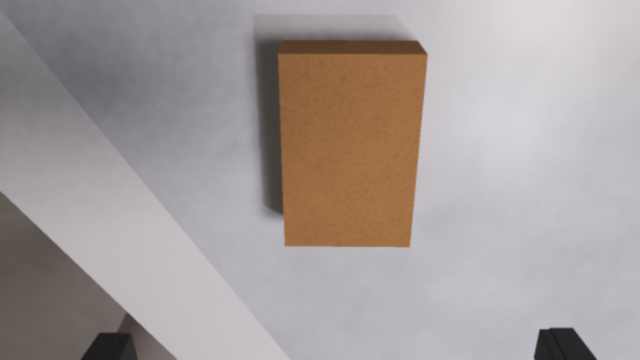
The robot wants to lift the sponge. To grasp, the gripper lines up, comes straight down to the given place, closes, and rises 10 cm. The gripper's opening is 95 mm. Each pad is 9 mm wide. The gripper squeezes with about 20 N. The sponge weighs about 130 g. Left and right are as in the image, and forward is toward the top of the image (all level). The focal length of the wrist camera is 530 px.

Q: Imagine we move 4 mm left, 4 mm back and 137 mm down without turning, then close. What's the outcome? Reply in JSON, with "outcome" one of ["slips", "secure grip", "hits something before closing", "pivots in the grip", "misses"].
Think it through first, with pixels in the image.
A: Open fingertips: [221, 141] and [422, 137]
Their height above the table: 18 mm
Way in: clear.
The fingers overlap it by 9 mm from their tips.
Width at the pads: 62 mm
Once gripped, the pads press on it head-on.
Weight: about 130 g
Center of mass: [348, 147], 6 mm horizontally from the middle of where it's gripped
The pads can hold that.
Answer: {"outcome": "secure grip"}

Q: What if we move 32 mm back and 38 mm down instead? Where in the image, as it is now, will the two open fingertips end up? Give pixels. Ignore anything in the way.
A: [188, 335] and [476, 332]

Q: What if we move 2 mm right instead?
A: [142, 346] and [542, 342]

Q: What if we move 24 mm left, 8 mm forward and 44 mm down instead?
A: [99, 220] and [409, 216]

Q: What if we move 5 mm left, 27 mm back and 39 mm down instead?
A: [170, 320] and [461, 317]

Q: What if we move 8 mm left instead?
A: [102, 346] and [501, 342]
